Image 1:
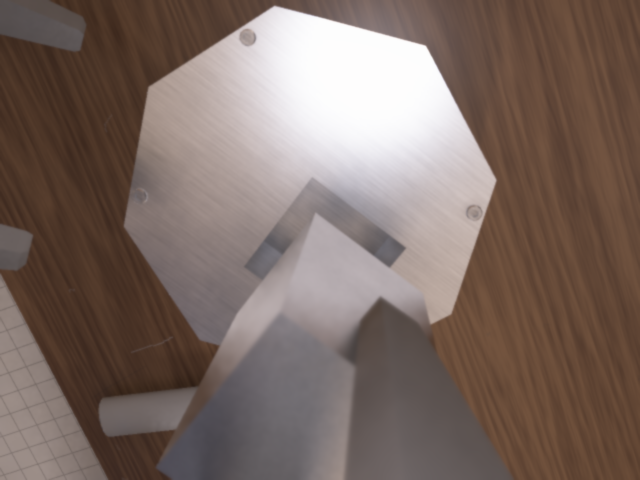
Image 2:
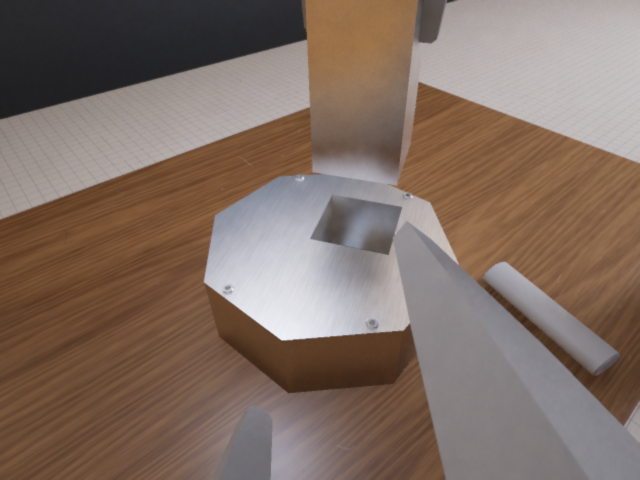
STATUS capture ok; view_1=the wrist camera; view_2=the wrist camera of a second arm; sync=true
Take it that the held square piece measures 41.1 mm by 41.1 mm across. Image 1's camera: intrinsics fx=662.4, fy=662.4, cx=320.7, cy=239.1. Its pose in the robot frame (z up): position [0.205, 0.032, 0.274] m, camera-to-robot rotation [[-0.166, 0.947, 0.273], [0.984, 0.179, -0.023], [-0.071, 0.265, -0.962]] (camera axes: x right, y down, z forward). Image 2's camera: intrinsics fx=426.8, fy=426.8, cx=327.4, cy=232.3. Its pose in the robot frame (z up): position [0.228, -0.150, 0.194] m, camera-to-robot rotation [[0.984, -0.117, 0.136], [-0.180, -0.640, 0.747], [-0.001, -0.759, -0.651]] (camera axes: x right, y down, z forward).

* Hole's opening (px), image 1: (324, 257)
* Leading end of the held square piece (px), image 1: (328, 303)
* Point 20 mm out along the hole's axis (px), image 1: (320, 274)
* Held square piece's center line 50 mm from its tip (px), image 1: (316, 376)
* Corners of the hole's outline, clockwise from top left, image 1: (312, 176), (406, 248), (335, 333), (243, 266)
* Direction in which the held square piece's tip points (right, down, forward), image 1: [0.07, -0.25, 0.96]
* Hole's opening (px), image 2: (358, 222)
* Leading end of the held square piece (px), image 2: (363, 156)
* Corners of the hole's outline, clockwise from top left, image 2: (332, 194), (402, 206), (388, 255), (309, 239)
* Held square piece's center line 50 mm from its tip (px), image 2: (368, 55)
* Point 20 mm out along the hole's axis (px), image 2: (359, 192)
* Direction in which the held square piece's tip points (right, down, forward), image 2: [0.01, 0.76, 0.65]
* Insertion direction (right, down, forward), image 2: [0.00, 0.76, 0.65]
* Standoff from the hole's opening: 39 mm
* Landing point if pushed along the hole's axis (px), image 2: (360, 216)
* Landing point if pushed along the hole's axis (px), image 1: (335, 265)
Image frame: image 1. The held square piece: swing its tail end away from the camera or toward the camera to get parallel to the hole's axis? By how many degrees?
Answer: Away, 1°
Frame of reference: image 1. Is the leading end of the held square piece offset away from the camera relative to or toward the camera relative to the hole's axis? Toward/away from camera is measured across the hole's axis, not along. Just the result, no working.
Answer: Away
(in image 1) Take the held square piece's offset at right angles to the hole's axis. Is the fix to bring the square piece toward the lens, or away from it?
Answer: Toward the lens, 2 mm.
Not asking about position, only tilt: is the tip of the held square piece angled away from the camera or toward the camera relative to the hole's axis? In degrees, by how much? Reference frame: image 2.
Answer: 0°
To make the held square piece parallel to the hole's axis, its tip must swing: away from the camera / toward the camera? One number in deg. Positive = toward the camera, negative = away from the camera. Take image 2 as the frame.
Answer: 0
